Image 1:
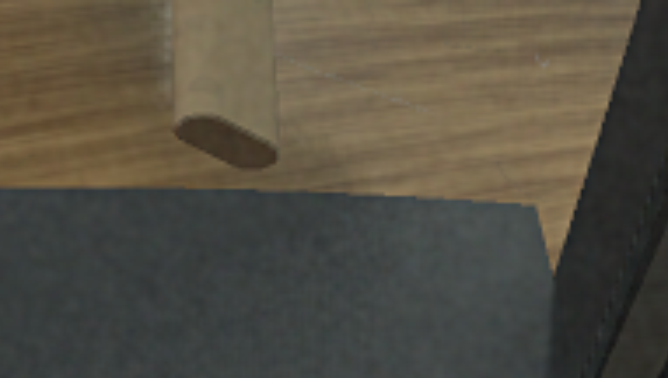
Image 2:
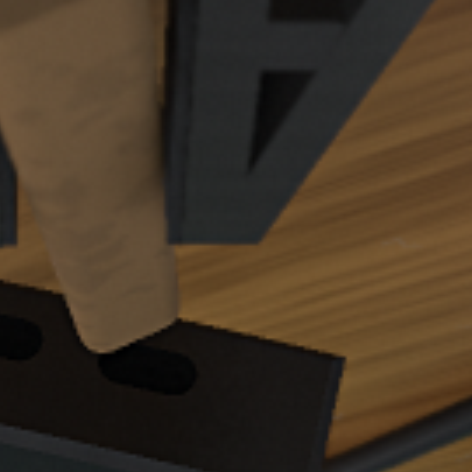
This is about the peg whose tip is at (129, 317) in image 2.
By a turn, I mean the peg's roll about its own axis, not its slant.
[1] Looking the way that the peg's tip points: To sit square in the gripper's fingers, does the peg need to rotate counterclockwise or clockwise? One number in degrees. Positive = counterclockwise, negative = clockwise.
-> -23
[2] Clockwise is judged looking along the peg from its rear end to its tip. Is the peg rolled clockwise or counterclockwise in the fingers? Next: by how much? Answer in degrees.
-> 23° counterclockwise
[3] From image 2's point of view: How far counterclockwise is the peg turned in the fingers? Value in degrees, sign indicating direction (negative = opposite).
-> 23
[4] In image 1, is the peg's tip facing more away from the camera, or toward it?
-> Toward
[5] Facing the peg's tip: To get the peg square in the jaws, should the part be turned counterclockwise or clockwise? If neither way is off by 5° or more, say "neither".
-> Counterclockwise
